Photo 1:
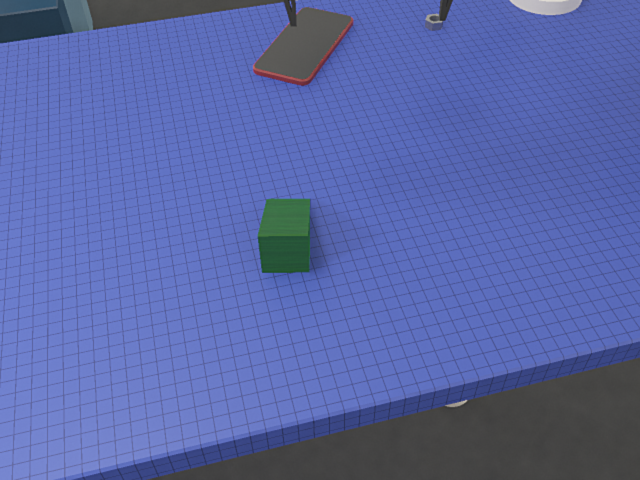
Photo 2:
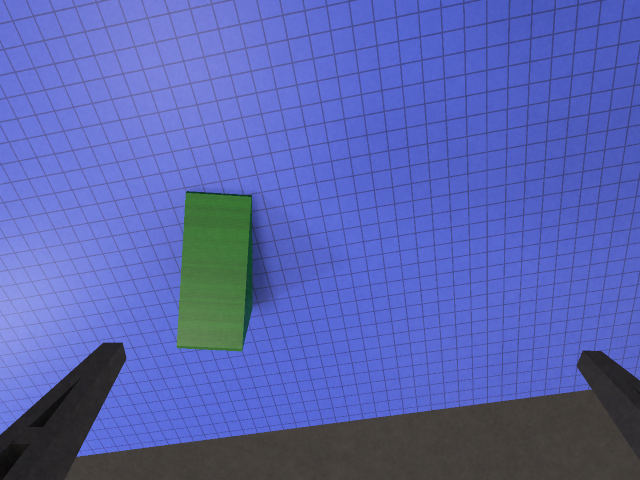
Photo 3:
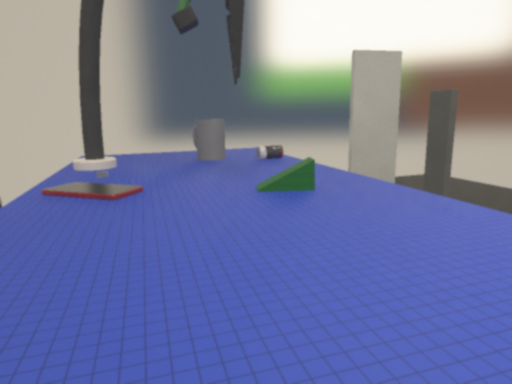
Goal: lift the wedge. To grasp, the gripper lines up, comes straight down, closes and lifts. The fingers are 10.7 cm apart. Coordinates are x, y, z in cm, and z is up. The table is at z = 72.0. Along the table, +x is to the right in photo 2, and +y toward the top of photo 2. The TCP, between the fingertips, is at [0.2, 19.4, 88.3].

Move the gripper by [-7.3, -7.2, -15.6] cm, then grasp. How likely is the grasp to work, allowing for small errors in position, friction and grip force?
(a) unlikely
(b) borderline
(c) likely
c
